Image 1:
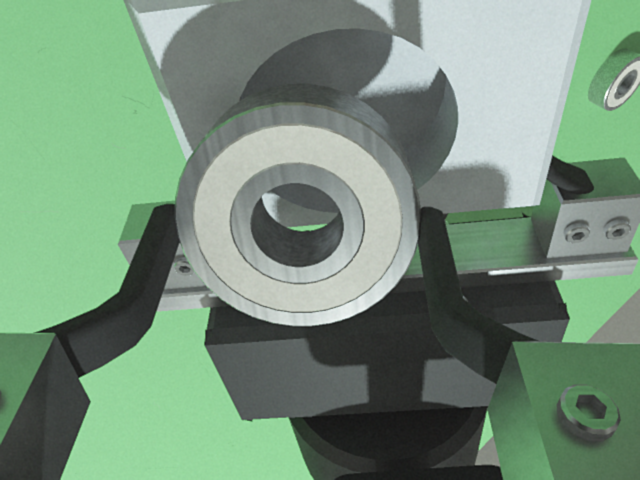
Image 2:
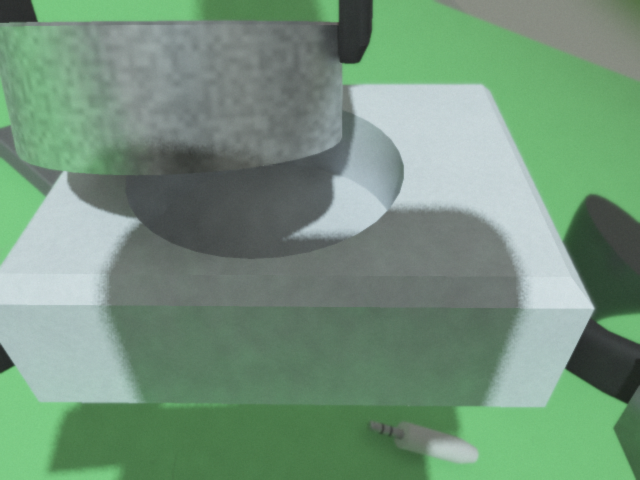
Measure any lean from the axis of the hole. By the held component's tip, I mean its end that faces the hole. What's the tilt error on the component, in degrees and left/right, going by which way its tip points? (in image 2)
4.1° left
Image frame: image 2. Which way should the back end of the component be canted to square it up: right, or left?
It should be canted left.
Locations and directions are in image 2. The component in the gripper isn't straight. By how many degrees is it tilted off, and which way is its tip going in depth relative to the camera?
19.9°, tip toward the camera
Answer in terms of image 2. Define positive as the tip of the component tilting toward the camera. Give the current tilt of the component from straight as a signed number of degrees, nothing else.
19.9
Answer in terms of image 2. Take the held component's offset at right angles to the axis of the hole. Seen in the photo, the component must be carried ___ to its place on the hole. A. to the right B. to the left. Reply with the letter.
A
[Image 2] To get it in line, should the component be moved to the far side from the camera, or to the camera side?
To the far side from the camera, 3.5 mm.
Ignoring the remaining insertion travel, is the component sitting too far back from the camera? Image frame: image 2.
No.
